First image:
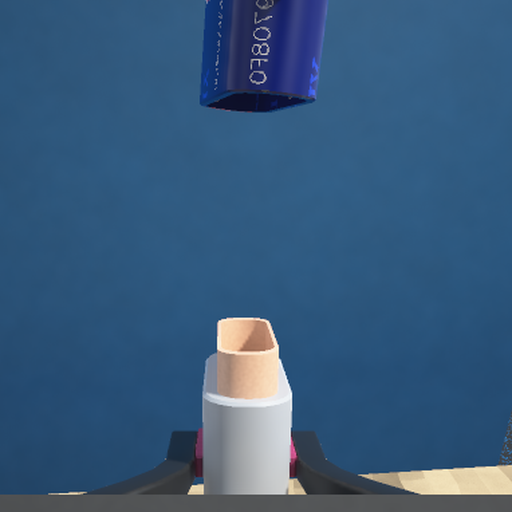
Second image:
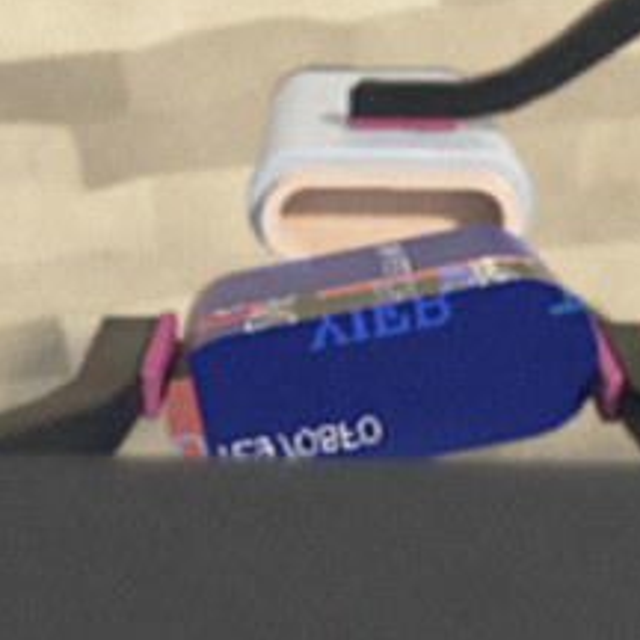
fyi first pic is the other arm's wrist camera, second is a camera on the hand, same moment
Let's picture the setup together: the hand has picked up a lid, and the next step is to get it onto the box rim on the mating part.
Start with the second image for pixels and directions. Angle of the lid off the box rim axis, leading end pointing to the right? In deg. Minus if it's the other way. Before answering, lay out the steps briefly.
Leading end at x=364, y=314
20 mm back along its center line: x=377, y=366
If it were straight, that would be at x=367, y=382
The difference has a component of 11.2 px to the right
At about 10.37 px/mm, that's 11.2 / 10.37 = 1.1 mm
Its tail end leans asin(1.1 / 20) = 3° that way, so its leading end points to the left
Answer: -3
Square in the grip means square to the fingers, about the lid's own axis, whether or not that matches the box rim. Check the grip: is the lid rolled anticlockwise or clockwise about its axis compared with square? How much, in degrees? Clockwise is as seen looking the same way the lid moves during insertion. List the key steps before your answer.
Across its leading end, its midline runs from x=186, y=349 to x=541, y=279
Square in the fingers, that would run from x=182, y=314 to x=543, y=315
So it's rolled about 12° anticlockwise
Answer: anticlockwise, 12 degrees
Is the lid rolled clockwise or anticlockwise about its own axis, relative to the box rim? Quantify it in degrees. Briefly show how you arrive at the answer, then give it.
Across its leading end, its midline runs from x=186, y=349 to x=541, y=279
Matched to the box rim, that would run from x=182, y=315 to x=543, y=314
So it's rolled about 11° anticlockwise
Answer: anticlockwise, 11 degrees
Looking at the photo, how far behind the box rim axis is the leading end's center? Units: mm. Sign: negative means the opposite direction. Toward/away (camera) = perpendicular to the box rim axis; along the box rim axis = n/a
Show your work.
The second image: leading end at x=364, y=314, box rim at x=391, y=222
The first image: leading end at x=251, y=103, box rim at x=245, y=333
Let g be the gap along the axis, d the offset away from the second image's camera, and s the offset to the right in the second image
s ≈ -4.5 mm
In the second image it looks 9.7 mm out along the axis: 0.26 g + 0.96 d + 0.04 s = 9.7
In the first image it looks 42.3 mm out along the axis: 0.98 g - 0.03 d - 0.2 s = 42.3
Solving: g = 42.2 mm, d = -1.1 mm
Answer: -1.1
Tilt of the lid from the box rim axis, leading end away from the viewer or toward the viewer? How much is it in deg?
away, 4 degrees
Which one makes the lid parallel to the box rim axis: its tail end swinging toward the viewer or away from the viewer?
away
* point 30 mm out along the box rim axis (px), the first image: x=247, y=173
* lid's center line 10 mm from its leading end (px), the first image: x=257, y=41
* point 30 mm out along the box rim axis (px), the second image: x=400, y=287
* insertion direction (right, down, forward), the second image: [0.01, -0.31, 0.95]
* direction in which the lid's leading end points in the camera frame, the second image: [-0.04, -0.23, 0.97]
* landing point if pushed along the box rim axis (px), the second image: x=358, y=216
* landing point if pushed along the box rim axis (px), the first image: x=248, y=329
